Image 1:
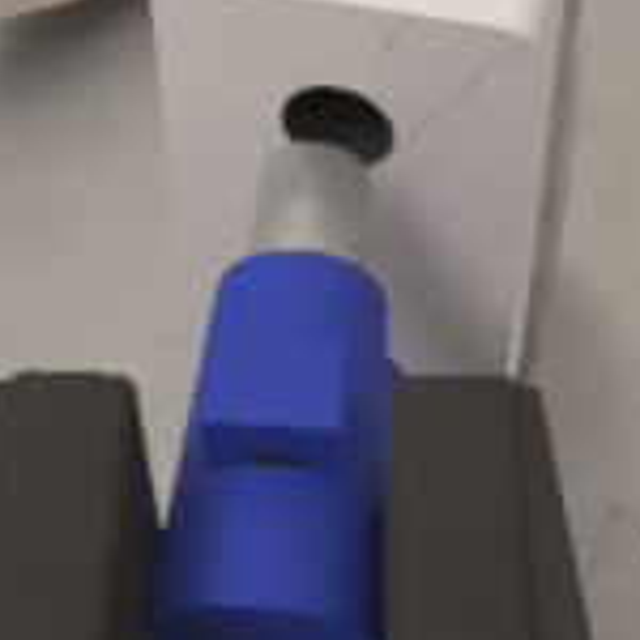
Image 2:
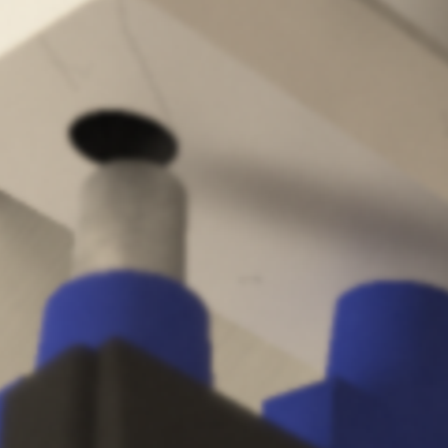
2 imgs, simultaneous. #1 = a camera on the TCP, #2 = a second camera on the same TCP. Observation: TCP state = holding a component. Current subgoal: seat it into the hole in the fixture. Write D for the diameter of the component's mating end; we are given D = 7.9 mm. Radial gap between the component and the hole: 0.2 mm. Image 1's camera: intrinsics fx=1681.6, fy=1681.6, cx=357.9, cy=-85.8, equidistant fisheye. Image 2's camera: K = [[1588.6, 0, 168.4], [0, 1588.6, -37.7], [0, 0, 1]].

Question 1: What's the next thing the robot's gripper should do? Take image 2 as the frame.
Swing the component's back end 6 deg left and 8 deg away from the camera, pivoting on its tip. Shift the component 1 mm left and 2 mm toward the camera. Then guide it straight in.
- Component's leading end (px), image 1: (315, 178)
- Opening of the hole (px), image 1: (337, 127)
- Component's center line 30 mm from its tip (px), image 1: (273, 563)
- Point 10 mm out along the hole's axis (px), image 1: (300, 236)
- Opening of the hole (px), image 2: (123, 141)
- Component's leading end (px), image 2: (133, 194)
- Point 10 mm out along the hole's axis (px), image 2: (99, 263)
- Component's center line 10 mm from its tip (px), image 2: (127, 310)
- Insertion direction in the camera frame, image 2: [0.14, -0.75, 0.64]
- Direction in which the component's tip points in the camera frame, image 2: [0.02, -0.68, 0.74]
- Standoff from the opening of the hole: 3 mm
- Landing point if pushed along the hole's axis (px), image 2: (139, 160)
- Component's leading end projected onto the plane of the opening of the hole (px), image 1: (325, 148)
